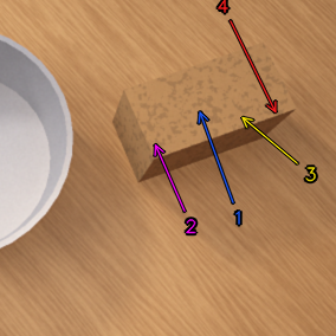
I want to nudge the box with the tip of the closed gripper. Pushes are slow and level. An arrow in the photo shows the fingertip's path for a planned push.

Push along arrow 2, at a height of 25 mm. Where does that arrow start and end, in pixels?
From [184, 211] to [155, 145]

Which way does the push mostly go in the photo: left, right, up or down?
up

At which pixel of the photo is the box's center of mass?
[197, 115]

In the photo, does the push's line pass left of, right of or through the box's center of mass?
Left of it

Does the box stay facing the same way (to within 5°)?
No.
